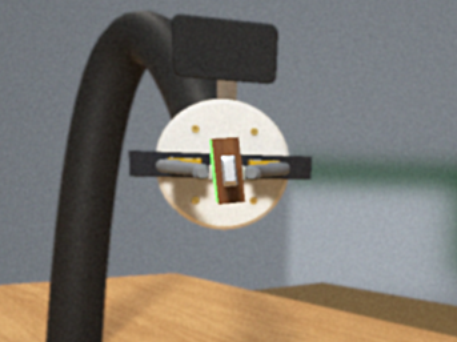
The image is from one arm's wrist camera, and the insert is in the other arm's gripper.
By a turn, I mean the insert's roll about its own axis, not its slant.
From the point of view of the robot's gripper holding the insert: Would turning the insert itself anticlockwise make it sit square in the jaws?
yes
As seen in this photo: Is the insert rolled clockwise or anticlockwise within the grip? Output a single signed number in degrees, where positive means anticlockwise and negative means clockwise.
6
